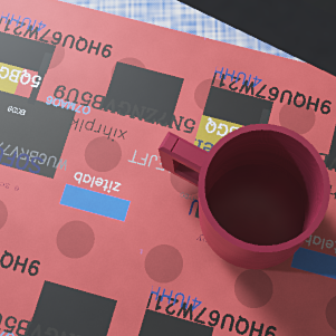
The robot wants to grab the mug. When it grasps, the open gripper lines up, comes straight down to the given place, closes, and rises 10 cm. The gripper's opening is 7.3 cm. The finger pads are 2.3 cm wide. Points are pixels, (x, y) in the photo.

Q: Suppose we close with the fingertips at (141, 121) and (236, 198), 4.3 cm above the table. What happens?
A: It's held firmly, and lifts cleanly.
